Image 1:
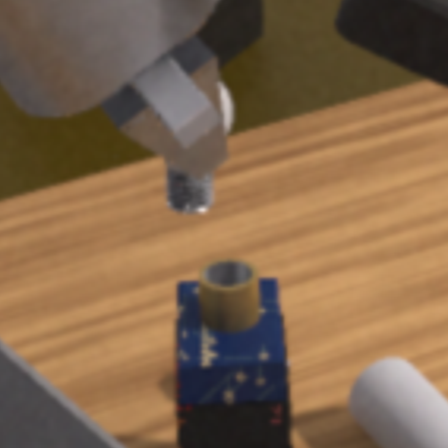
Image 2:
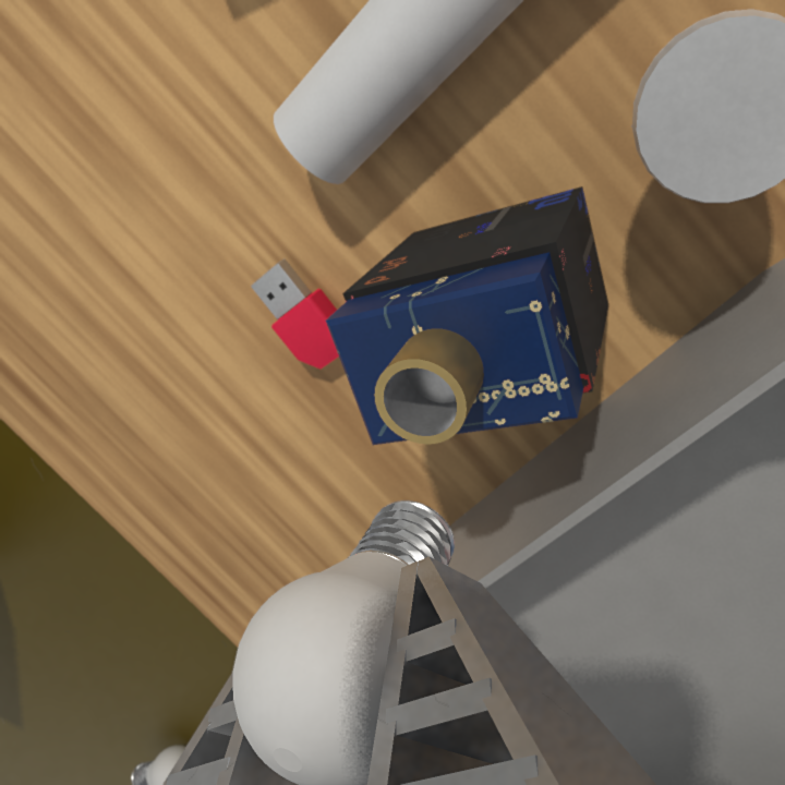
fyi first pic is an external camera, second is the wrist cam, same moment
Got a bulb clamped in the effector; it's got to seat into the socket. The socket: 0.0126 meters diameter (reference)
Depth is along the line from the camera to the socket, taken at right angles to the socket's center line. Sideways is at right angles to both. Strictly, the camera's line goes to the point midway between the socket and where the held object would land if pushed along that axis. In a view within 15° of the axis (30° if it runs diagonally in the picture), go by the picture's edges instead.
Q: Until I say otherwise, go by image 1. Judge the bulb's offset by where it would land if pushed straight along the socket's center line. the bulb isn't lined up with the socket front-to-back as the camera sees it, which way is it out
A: forward, toward the camera
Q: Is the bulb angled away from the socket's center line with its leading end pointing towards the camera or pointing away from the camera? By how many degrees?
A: 2 deg towards
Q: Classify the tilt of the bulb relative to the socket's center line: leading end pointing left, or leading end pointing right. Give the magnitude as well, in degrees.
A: 2 deg left
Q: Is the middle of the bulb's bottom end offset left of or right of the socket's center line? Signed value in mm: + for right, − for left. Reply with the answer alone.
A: -9.0
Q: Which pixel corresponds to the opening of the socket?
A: [228, 273]
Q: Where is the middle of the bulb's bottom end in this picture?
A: [189, 203]
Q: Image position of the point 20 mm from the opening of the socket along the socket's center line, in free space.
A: [225, 206]
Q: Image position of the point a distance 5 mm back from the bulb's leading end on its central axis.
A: [189, 186]
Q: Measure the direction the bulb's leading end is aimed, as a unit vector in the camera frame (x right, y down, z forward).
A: [0.01, 0.90, 0.44]
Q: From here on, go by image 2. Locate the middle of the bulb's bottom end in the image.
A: [415, 534]
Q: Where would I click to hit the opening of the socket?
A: [419, 402]
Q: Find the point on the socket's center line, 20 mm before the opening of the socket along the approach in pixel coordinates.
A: [378, 468]
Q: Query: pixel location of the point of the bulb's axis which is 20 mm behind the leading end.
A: [356, 638]
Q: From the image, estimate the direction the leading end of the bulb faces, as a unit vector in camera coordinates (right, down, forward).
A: [0.36, -0.42, 0.83]
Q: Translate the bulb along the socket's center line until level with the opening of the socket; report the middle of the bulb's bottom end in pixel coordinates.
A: [457, 446]
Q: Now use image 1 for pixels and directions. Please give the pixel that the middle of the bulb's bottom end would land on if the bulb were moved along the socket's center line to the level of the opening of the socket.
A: [194, 283]
